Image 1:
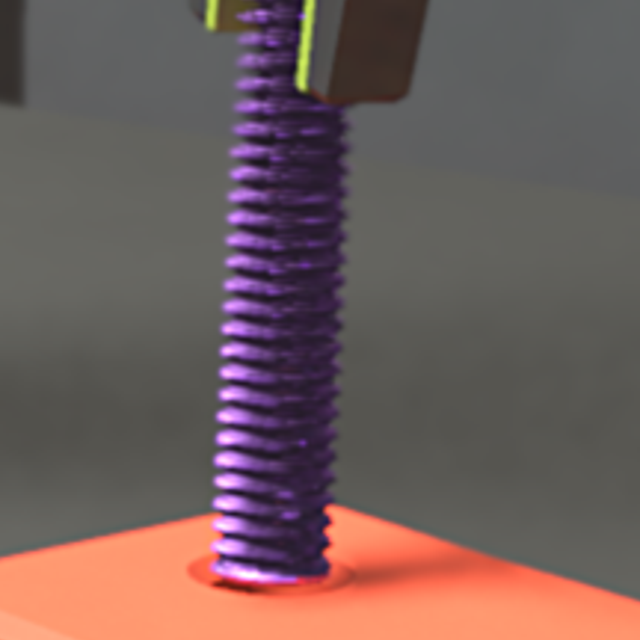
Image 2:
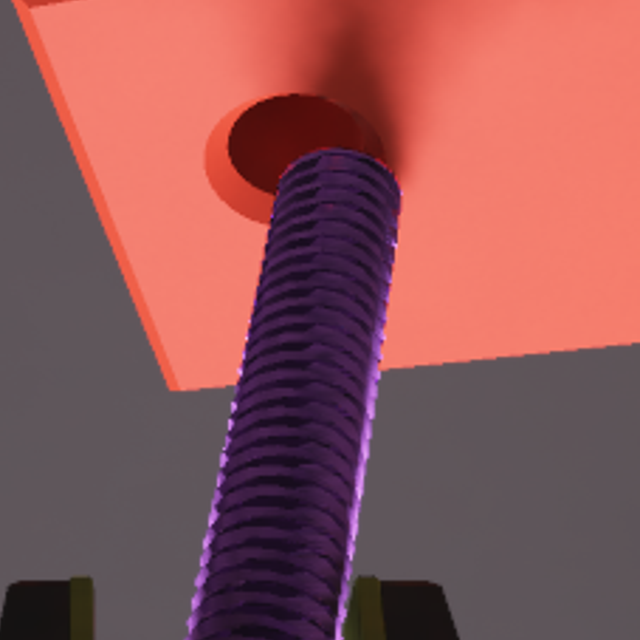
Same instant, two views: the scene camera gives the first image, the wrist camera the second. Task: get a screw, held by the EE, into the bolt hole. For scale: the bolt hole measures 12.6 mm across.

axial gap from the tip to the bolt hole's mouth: 1 mm
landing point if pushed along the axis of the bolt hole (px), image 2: (340, 184)
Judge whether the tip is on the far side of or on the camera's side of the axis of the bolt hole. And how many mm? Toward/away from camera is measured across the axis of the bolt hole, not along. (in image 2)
2 mm to the far side
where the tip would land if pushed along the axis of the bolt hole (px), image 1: (270, 586)
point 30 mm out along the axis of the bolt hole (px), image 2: (268, 419)
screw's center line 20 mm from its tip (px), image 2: (312, 350)
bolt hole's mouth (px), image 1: (271, 572)
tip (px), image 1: (270, 574)
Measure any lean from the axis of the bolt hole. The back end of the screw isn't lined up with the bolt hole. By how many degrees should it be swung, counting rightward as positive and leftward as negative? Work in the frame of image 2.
+4°
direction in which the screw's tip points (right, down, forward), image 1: [-0.04, 0.99, 0.17]
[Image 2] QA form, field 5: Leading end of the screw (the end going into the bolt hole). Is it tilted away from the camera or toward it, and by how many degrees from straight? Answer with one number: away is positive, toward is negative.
3°
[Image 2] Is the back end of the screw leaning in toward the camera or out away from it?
toward
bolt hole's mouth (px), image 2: (294, 163)
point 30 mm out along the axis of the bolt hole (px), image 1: (280, 272)
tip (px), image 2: (339, 194)
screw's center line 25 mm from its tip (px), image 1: (284, 318)
